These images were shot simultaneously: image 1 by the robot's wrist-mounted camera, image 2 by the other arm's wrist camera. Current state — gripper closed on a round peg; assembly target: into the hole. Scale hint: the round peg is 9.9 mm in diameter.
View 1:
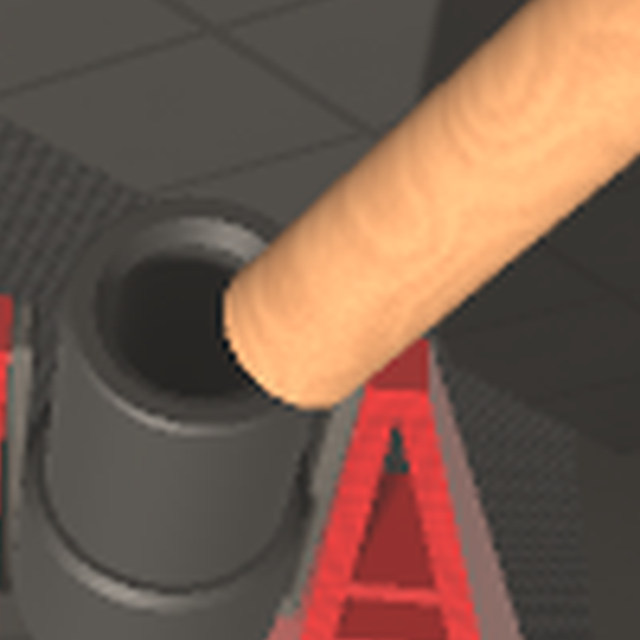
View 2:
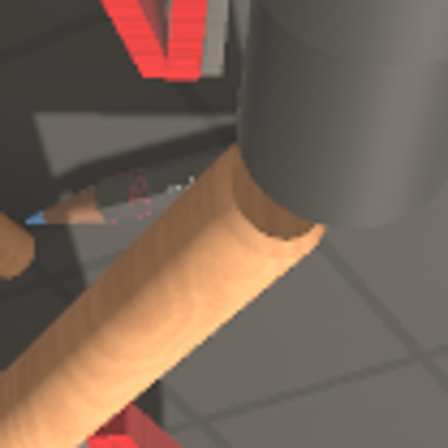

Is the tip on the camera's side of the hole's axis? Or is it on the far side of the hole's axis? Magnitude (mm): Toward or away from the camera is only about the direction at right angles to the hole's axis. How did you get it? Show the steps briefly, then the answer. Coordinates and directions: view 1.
View 1: tip at [286, 340], hole at [200, 311]
View 2: tip at [276, 193], hole at [347, 133]
Let g be the gap along the axis, d the offset away from view 1's camera, and s the offset to the right in view 1
s ≈ 5.5 mm
In view 1 it looks -0.7 mm out along the axis: 0.49 g + 0.87 d - 0.02 s = -0.7
In view 2 it looks 5.3 mm out along the axis: 0.54 g - 0.79 d + 0.29 s = 5.3
Solving: g = 3.2 mm, d = -2.5 mm
Answer: camera's side, 2.5 mm

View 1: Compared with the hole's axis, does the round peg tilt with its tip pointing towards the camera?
yes

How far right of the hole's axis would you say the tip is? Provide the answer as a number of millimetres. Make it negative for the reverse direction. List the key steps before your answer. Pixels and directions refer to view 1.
Tip at [286, 340], hole at [200, 311]
Gap along the axis ≈ 3.2 mm
Pushed straight in, it lands at [279, 365]
Its miss has a component of 89.6 px right
Scale that way ≈ 16.32 px/mm
Offset = 89.6 / 16.32 = 5.5 mm
Answer: 5.5

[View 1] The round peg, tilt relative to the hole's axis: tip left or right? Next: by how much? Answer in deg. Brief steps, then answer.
Tip at [286, 340]
30 mm back along its center line: [570, 90]
If it were straight, that would be at [354, 64]
The difference has a component of 219.8 px right
At about 18.97 px/mm, that's 219.8 / 18.97 = 11.6 mm
Its tail end leans asin(11.6 / 30) = 23° that way, so its tip points left
Answer: left, 23°
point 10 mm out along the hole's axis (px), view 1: [216, 228]
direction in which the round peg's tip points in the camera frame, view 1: [-0.53, 0.33, 0.78]
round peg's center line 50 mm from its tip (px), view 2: [28, 419]
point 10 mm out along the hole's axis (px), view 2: [333, 202]
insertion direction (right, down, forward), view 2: [0.00, -0.32, -0.95]
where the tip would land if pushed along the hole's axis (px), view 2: [280, 170]

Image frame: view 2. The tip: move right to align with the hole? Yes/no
yes

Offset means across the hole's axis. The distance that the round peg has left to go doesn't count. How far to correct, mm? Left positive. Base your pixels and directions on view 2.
-4.4 mm
